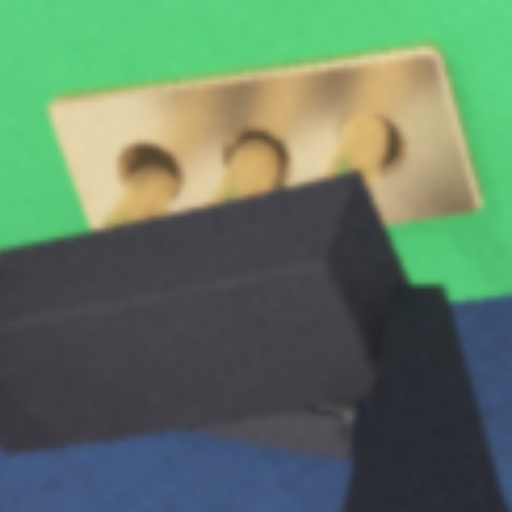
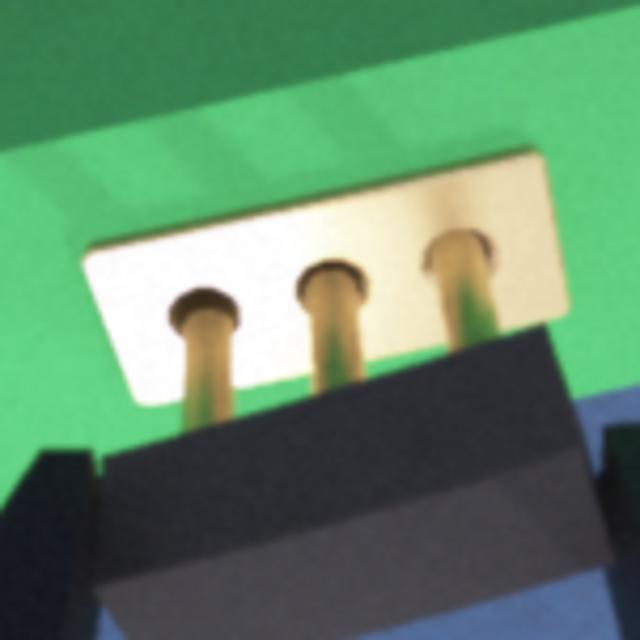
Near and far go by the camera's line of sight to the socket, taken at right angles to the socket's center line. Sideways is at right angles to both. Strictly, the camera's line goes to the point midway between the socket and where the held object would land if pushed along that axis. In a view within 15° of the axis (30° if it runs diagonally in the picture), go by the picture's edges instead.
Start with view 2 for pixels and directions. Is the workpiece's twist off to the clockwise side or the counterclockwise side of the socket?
counterclockwise
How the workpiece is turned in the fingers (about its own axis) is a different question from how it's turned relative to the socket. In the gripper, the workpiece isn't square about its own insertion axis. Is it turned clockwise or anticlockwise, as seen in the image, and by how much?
anticlockwise, 17.9°
